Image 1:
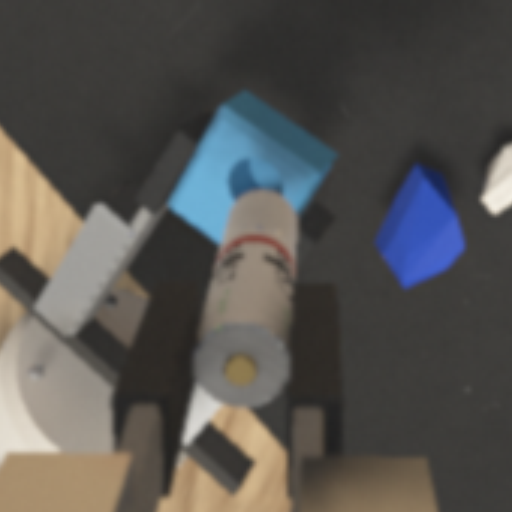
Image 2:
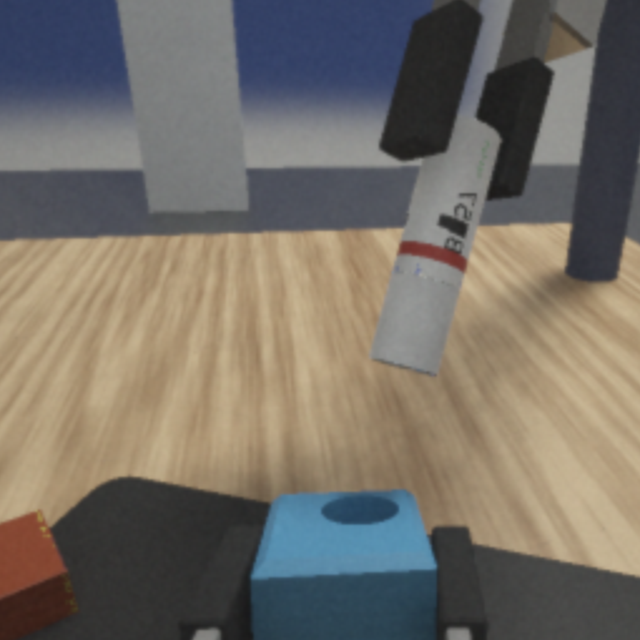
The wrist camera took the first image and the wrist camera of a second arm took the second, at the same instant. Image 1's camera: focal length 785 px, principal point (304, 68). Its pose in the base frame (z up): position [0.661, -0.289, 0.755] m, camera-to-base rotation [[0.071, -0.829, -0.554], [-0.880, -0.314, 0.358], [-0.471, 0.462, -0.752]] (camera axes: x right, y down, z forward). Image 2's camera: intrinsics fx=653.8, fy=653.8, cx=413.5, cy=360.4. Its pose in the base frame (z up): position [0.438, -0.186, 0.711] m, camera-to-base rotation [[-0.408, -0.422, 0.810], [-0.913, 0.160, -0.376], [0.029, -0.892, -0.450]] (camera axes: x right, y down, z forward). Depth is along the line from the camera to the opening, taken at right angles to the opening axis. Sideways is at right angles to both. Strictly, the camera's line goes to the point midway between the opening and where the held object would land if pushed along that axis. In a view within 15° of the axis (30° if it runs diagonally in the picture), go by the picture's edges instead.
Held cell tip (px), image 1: (262, 221)
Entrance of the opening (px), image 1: (255, 186)
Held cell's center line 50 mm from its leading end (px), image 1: (241, 366)
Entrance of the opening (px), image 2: (360, 509)
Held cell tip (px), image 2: (402, 368)
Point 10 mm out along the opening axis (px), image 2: (359, 458)
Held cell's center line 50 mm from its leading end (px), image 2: (466, 131)
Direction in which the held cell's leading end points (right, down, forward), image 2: [-0.26, 0.96, -0.05]
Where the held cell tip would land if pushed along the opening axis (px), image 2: (403, 490)
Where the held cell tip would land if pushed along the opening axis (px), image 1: (303, 178)
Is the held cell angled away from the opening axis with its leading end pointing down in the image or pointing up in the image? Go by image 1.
Up
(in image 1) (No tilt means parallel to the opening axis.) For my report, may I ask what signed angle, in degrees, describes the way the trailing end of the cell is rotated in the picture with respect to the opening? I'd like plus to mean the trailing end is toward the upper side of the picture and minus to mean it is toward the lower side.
-14°
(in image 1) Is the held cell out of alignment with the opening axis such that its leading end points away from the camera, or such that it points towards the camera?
Away
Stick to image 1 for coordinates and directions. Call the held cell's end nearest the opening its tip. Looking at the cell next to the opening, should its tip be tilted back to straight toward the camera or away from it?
Its tip should be tilted back toward the camera.
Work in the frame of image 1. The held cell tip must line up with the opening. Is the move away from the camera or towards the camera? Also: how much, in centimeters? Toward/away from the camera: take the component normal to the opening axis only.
Away, 1.1 cm
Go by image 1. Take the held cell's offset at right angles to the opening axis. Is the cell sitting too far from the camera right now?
No
